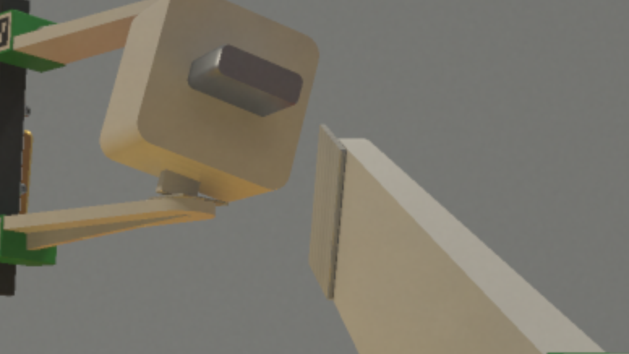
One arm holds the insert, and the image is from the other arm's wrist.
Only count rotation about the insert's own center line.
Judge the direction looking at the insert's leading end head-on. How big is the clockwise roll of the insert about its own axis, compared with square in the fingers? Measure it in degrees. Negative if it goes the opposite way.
13
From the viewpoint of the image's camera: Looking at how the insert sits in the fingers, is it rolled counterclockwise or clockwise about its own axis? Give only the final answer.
Clockwise
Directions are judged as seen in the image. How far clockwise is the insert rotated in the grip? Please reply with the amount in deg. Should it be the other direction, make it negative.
13
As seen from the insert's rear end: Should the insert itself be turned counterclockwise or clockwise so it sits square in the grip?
Clockwise
